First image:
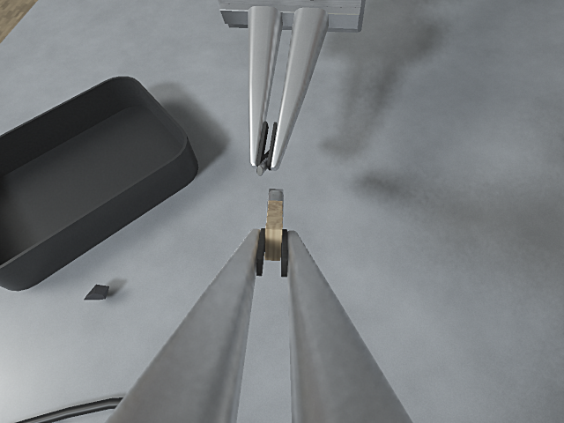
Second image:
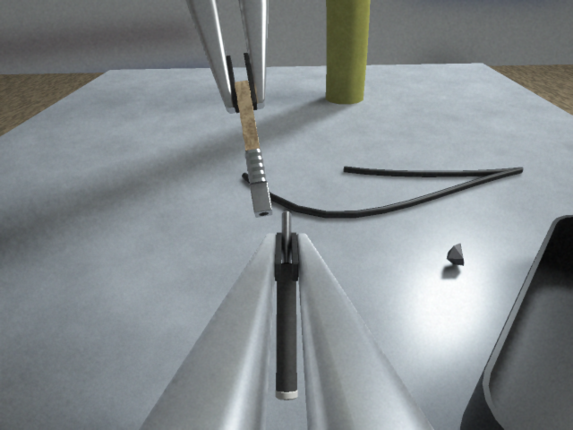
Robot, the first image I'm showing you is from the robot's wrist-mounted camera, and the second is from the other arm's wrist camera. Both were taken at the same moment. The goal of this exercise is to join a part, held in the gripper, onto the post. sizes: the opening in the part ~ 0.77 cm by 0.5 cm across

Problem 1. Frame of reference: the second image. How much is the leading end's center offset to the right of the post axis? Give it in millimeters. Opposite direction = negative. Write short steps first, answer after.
Leading end at (263, 213), post at (286, 212)
Gap along the axis ≈ 4.1 mm
Pushed straight on, it lands at (263, 221)
Its miss has a component of 22.7 px to the left
Scale that way ≈ 2.05 px/mm
Offset = 22.7 / 2.05 = 11.1 mm
Final answer: -11.1
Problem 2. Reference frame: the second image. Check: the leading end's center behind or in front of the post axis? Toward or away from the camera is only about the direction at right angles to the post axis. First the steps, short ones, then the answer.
The second image: leading end at (263, 213), post at (286, 212)
The first image: leading end at (275, 197), post at (259, 171)
Let g be the gap along the axis, d the offset away from the second image's camera, and s the offset to the right in the second image
s ≈ -11.1 mm
In the second image it looks -0.5 mm out along the axis: 0.95 g - 0.3 d - 0.01 s = -0.5
In the first image it looks 6.2 mm out along the axis: 0.36 g + 0.73 d + 0.58 s = 6.2
Solving: g = 4.2 mm, d = 15.3 mm
Final answer: Behind
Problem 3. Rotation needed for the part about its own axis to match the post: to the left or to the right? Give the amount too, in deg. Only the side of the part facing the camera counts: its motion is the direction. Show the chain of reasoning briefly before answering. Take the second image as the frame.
Across its leading end, its midline runs from (254, 215) to (272, 212)
Matched to the post, that would run from (254, 215) to (272, 212)
So it's rolled about 0°
Final answer: 0°
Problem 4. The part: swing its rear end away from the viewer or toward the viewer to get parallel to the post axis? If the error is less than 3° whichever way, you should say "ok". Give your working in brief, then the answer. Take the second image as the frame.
Leading end at (263, 213)
50 mm back along its center line: (248, 125)
If it were straight, that would be at (265, 127)
The difference has a component of 3.1 px toward the viewer
At about 0.96 px/mm, that's 3.1 / 0.96 = 3.2 mm
Its rear end leans asin(3.2 / 50) = 4° that way, so its leading end points away from the viewer
Final answer: Away
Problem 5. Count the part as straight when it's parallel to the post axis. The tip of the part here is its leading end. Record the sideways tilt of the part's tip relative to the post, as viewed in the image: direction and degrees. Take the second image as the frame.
Right, 10°
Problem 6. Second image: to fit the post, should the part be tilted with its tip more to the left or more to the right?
left
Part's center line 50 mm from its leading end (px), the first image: (274, 226)
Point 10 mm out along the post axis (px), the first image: (255, 175)
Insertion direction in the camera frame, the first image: [0.18, -0.38, 0.91]
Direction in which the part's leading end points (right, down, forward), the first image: [0.00, -0.32, 0.95]
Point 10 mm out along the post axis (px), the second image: (286, 192)
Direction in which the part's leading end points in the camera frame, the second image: [0.17, 0.96, -0.22]
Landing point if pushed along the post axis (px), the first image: (276, 195)
